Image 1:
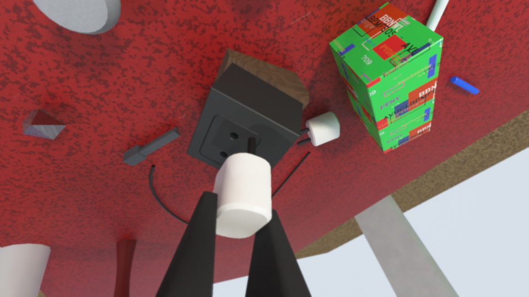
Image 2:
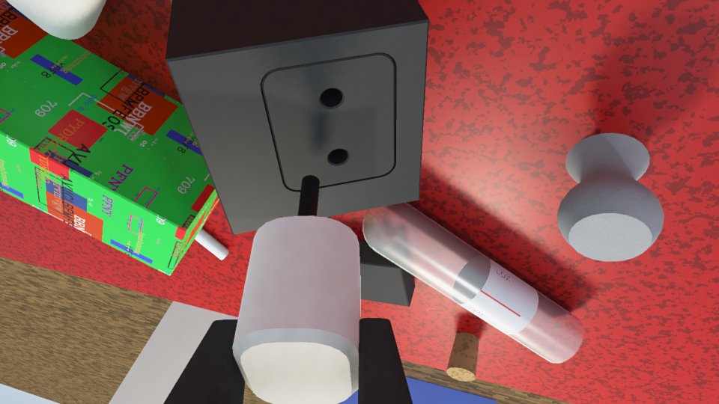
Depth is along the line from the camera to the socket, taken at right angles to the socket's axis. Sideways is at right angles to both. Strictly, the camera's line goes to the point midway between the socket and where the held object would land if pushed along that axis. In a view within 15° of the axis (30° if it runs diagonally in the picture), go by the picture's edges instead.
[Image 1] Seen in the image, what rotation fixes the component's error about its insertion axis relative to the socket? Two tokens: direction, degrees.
anticlockwise 2
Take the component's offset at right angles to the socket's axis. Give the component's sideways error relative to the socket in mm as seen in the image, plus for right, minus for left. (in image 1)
+10 mm
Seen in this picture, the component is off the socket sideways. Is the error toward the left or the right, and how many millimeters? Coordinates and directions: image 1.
Toward the right, 10 mm
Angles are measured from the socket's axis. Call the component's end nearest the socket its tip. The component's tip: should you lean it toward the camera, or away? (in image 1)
away
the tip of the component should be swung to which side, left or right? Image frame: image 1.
right
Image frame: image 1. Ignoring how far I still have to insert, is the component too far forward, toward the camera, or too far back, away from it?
It's too far forward.
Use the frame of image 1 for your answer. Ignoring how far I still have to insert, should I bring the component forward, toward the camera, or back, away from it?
I should bring it back.
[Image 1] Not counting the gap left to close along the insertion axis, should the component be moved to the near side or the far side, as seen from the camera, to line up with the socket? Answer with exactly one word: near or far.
far
